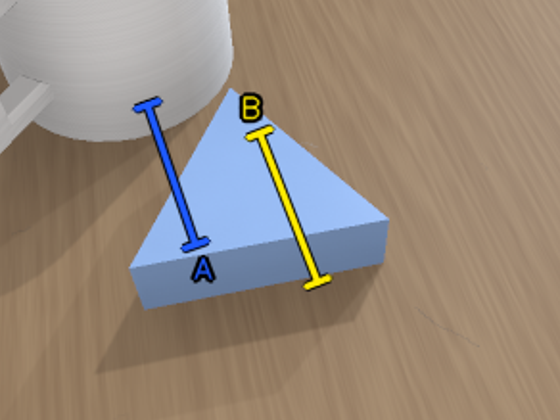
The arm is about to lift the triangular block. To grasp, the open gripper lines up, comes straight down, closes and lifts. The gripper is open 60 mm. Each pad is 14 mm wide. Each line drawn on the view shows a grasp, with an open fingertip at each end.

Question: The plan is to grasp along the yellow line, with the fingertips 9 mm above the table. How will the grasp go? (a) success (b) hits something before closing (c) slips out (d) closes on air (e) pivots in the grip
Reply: b
